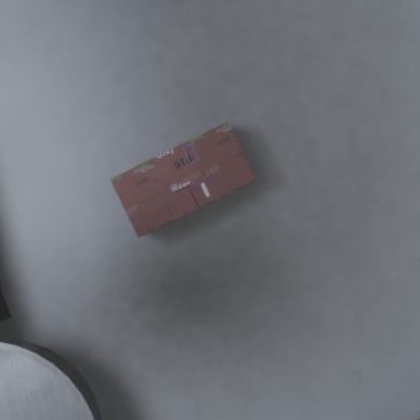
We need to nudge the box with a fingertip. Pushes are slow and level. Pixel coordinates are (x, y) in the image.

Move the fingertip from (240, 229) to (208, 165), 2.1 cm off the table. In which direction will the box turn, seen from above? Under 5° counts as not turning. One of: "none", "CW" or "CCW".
CCW
